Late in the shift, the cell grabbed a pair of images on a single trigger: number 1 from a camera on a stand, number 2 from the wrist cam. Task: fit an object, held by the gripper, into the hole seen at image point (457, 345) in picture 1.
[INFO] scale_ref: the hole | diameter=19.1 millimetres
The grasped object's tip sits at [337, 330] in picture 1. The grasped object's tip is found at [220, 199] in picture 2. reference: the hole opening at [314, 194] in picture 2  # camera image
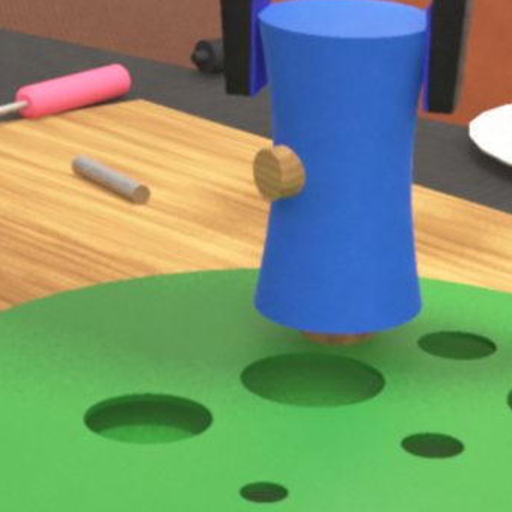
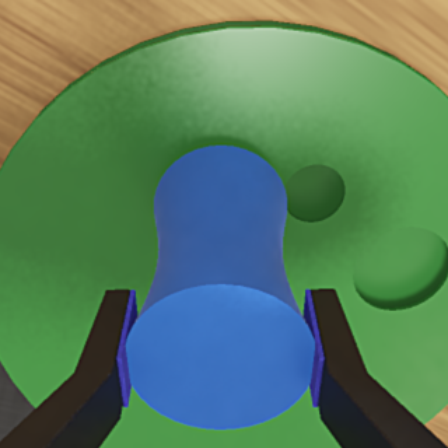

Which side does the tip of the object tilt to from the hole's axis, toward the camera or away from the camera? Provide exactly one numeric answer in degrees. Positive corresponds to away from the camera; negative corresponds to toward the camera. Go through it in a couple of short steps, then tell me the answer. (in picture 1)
If it were straight, the object would be seen about 69° from end-on
It's seen about 68° from end-on
Its rear end leans 69 - 68 = 1° toward the camera, so its tip points away from the camera
Answer: 1
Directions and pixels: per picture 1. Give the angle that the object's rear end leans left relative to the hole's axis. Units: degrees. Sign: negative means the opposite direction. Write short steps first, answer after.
Tip at [337, 330]
50 mm back along its center line: [343, 130]
If it were straight, that would be at [349, 128]
The difference has a component of 5.2 px left
At about 4.32 px/mm, that's 5.2 / 4.32 = 1.2 mm
Its rear end leans asin(1.2 / 50) = 1° that way, so its tip points right
Answer: 1
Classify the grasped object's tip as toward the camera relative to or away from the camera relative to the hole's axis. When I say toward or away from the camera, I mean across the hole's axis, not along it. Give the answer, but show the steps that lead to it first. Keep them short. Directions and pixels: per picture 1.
Picture 1: tip at [337, 330], hole at [457, 345]
Picture 2: tip at [220, 199], hole at [314, 194]
Let g be the gap along the axis, d the offset away from picture 1's camera, and s the offset to the right in picture 1
s ≈ -28.8 mm
In picture 1 it looks 1.4 mm out along the axis: 0.94 g + 0.35 d + 0.01 s = 1.4
In picture 2 it looks -9.1 mm out along the axis: 0.43 g - 0.88 d + 0.21 s = -9.1
Solving: g = 0.4 mm, d = 3.7 mm
Answer: away
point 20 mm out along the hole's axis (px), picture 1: [463, 266]
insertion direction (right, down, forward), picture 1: [-0.08, 0.96, 0.27]
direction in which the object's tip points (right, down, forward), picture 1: [-0.06, 0.95, 0.30]
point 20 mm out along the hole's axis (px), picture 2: [324, 223]
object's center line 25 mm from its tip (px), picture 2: [220, 239]
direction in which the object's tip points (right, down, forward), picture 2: [0.02, -0.62, 0.79]
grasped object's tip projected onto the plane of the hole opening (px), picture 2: [220, 198]
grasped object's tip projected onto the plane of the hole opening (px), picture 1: [337, 332]
